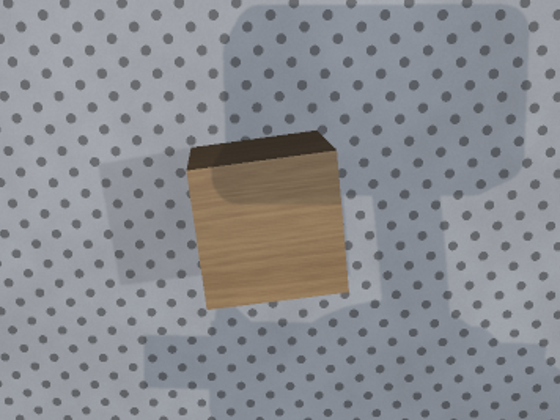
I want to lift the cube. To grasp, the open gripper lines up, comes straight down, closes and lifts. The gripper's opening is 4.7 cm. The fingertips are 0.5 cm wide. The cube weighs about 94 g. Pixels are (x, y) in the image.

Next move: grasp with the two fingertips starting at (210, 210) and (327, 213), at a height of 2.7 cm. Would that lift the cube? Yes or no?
No
